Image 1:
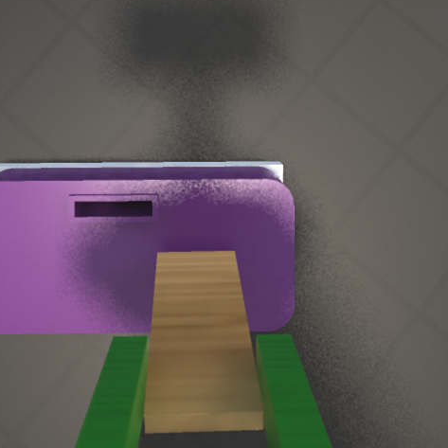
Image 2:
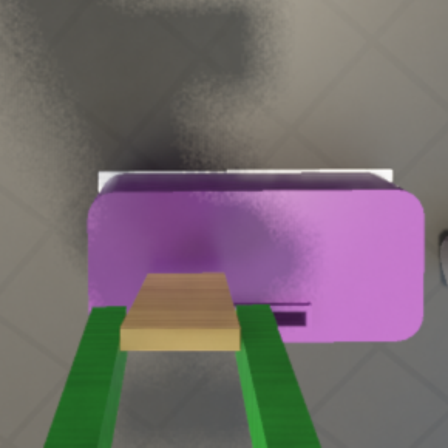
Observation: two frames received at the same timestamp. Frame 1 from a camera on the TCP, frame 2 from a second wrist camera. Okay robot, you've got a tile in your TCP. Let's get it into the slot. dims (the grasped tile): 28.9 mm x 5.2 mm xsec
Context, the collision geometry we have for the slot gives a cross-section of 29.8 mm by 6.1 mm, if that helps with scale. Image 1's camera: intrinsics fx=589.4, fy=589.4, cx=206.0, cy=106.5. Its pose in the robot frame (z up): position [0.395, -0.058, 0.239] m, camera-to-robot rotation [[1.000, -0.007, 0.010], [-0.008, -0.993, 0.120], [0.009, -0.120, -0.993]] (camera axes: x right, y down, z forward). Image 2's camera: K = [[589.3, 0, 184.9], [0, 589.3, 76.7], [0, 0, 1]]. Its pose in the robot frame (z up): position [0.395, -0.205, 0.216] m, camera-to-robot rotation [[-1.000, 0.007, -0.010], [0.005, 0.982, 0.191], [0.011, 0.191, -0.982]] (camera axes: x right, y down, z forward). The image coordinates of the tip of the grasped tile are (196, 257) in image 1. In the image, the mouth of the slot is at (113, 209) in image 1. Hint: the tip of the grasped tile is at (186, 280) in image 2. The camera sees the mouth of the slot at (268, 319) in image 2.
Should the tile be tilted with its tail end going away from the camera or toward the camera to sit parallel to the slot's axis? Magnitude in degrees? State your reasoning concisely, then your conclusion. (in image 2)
If it were straight, the tile would be seen about 21° from end-on
It's seen about 9° from end-on
Its tail end leans 21 - 9 = 12° toward the camera, so its tip points away from the camera
=> away, 12°

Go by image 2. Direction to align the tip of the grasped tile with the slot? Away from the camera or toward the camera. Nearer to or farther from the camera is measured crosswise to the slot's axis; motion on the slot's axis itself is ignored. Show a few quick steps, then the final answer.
Image 2: tip at (186, 280), slot at (268, 319)
Image 1: tip at (196, 257), slot at (113, 209)
Let g be the gap along the axis, d the offset away from image 2's camera, and s the offset to the right in image 2
s ≈ -27.7 mm
In image 2 it looks -21.8 mm out along the axis: 0.43 g + 0.89 d + 0.12 s = -21.8
In image 1 it looks -2.8 mm out along the axis: 0.25 g - 0.67 d + 0.7 s = -2.8
Solving: g = 4.7 mm, d = -23.0 mm
=> away

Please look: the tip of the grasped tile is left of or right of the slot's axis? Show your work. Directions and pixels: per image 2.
Tip at (186, 280), slot at (268, 319)
Gap along the axis ≈ 5.0 mm
Pushed straight in, it lands at (186, 275)
Its miss has a component of 71.8 px left
Scale that way ≈ 2.59 px/mm
Offset = 71.8 / 2.59 = 27.7 mm
=> left
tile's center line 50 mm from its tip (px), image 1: (200, 340)
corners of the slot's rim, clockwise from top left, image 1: (74, 201), (152, 200), (152, 216), (74, 217)
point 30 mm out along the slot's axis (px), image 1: (100, 227)
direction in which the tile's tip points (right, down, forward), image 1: [-0.04, -0.24, 0.97]
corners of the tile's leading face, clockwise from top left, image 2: (148, 273), (224, 272), (224, 287), (148, 287)
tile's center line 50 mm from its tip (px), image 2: (183, 309)
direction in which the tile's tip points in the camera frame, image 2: [0.02, 0.17, 0.99]
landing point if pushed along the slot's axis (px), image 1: (196, 253)

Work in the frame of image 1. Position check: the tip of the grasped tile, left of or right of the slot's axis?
right

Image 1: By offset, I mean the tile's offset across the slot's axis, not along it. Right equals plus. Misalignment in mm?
31.7 mm
